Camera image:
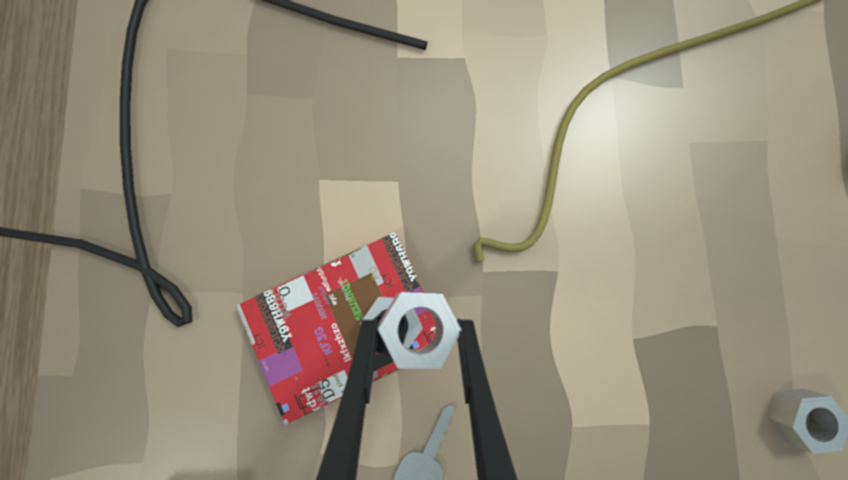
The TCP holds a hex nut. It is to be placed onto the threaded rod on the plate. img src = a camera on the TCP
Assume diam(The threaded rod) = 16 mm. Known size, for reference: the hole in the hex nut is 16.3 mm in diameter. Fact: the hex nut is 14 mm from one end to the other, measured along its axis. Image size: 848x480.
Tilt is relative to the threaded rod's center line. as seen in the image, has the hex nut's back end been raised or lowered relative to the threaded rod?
it's been raised.
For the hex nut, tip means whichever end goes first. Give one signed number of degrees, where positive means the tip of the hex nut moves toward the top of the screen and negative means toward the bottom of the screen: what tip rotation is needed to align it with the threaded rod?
3
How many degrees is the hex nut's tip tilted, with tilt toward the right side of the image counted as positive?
-9°
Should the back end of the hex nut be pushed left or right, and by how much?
Left, 9°
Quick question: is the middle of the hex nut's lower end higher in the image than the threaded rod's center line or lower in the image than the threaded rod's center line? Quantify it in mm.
3 mm higher
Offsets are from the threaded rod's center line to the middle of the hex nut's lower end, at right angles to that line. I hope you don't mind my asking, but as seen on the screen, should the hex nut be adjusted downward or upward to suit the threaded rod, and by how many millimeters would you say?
Downward, 3 mm
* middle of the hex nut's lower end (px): x=414, y=327
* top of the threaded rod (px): x=385, y=334
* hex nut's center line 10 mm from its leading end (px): x=419, y=329
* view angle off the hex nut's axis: 10 degrees
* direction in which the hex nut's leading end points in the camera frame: [-0.18, 0.16, 0.97]
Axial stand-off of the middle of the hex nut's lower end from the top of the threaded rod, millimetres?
Hard to tell from nearly end-on: probably 0 to 6 mm. A side view would settle it.
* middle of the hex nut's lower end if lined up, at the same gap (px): x=384, y=335
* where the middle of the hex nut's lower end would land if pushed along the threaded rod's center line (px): x=414, y=327
